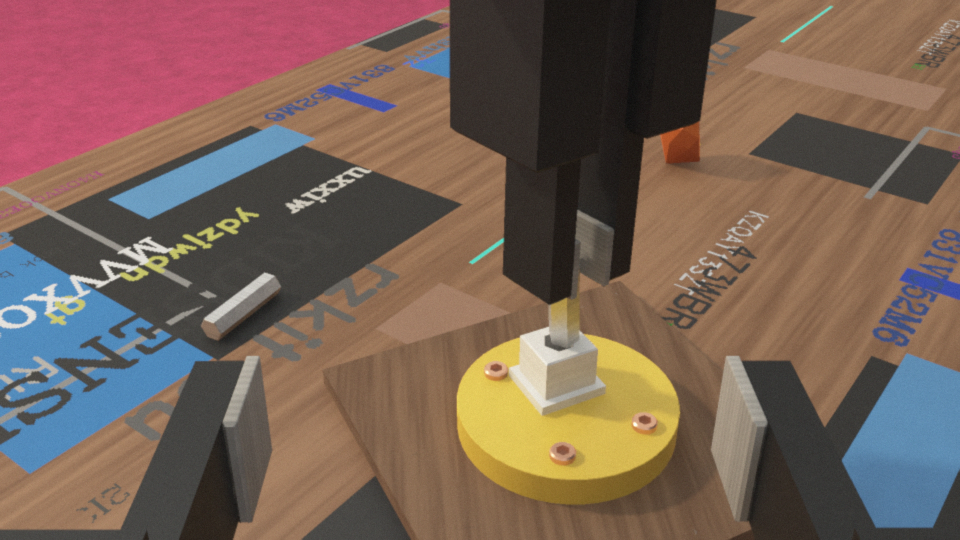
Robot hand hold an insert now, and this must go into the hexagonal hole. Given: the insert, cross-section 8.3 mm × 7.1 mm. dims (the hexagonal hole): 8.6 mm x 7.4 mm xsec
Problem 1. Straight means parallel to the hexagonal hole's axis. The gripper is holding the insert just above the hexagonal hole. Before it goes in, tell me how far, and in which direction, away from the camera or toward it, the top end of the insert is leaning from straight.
15.0 degrees, toward the camera

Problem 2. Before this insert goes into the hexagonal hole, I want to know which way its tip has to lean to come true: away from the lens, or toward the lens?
Toward the lens

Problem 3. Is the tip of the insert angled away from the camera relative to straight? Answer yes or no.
yes

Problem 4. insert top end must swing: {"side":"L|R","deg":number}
{"side":"R","deg":2.6}

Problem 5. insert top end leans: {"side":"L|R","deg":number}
{"side":"L","deg":2.6}

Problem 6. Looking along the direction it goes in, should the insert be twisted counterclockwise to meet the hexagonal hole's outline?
No.

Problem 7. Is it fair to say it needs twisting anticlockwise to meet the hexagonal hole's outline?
No

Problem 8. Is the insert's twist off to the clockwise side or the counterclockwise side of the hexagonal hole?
counterclockwise

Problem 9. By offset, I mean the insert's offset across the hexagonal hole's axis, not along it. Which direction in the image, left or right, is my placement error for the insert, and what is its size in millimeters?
Right, 1 mm

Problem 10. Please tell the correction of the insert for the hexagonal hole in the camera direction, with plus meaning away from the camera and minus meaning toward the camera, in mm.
-1 mm

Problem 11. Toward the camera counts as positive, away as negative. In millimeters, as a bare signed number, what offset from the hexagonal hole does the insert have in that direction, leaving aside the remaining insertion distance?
-1
